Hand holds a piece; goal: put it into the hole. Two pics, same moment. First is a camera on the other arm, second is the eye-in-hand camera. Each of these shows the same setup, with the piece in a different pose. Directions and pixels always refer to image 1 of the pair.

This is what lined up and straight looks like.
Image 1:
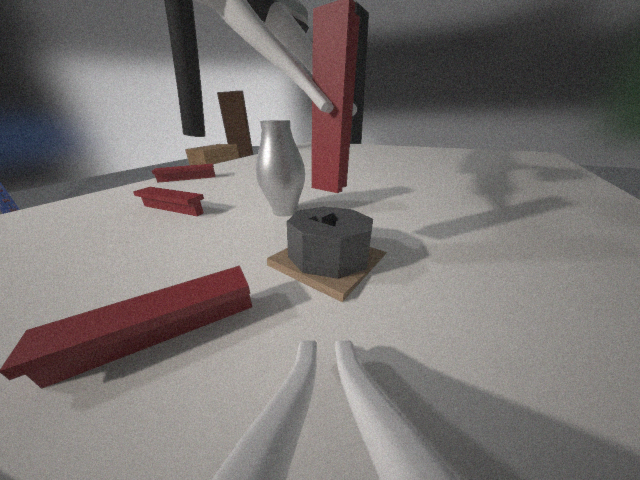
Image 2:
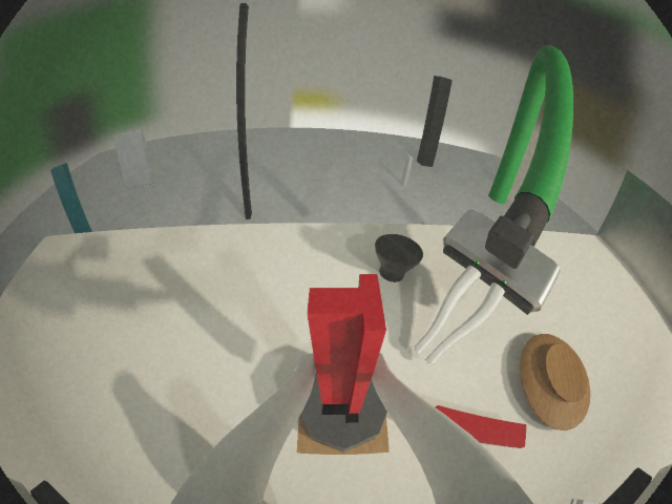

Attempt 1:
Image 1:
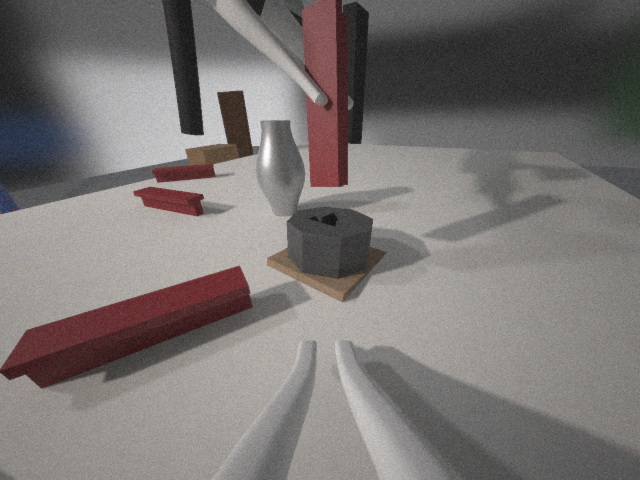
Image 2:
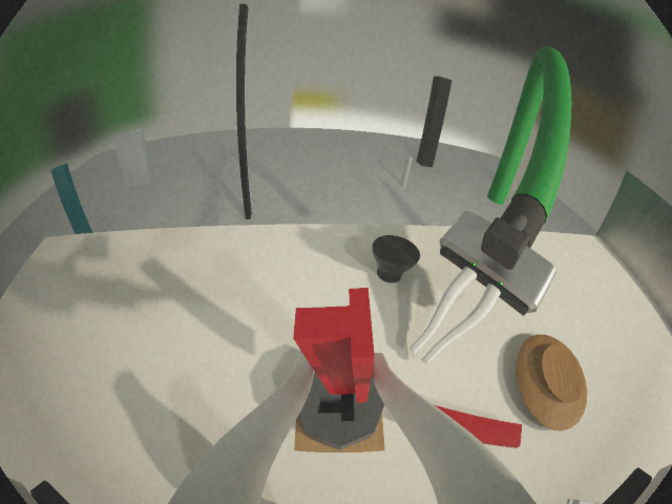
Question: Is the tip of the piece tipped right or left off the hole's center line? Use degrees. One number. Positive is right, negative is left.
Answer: 4
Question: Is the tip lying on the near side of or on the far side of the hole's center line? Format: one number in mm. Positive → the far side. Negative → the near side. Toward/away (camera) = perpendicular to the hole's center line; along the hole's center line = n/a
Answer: -8.9
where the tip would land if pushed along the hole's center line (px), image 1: (331, 222)
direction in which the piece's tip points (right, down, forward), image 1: [0.04, 0.96, 0.28]

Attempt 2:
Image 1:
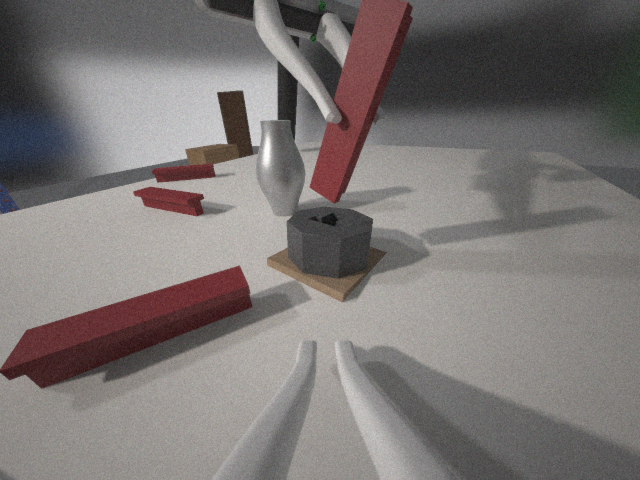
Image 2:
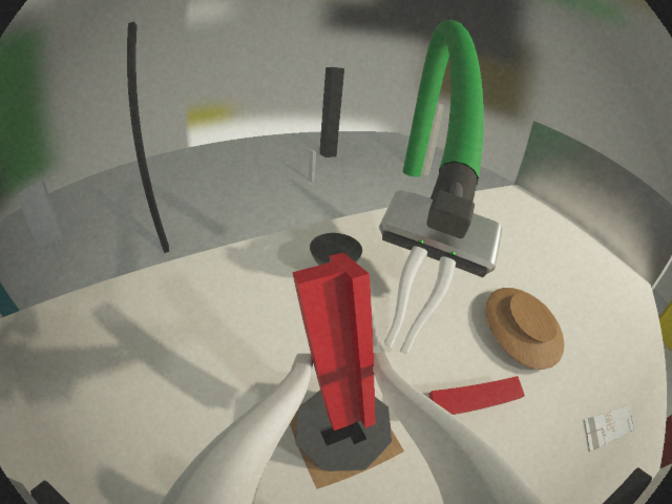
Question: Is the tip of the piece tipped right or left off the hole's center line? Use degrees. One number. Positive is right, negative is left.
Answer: -15
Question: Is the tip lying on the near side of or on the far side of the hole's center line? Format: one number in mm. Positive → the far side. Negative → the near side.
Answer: -6.0
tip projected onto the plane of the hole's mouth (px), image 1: (329, 221)
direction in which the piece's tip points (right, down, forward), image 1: [-0.28, 0.76, 0.59]
